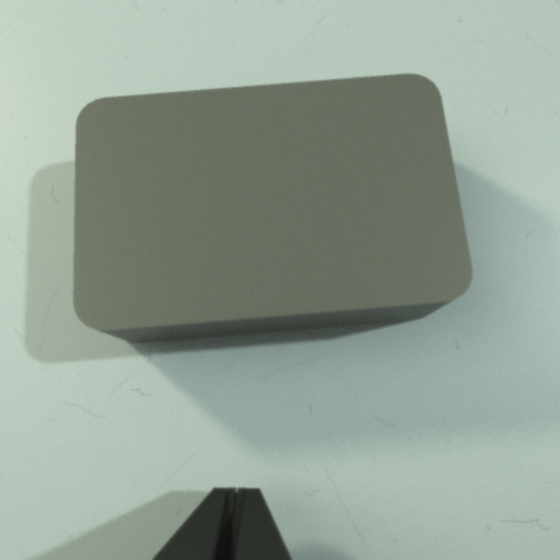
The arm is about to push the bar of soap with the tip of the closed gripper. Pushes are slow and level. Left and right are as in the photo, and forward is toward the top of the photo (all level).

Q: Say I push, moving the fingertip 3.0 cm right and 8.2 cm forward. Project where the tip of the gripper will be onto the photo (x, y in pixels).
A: (357, 180)

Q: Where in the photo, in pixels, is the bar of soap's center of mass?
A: (267, 214)

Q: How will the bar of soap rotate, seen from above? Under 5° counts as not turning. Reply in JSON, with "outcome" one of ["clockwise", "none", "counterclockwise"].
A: {"outcome": "counterclockwise"}

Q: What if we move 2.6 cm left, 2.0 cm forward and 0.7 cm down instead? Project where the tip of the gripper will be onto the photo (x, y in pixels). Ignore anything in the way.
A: (138, 423)

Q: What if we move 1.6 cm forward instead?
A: (239, 442)
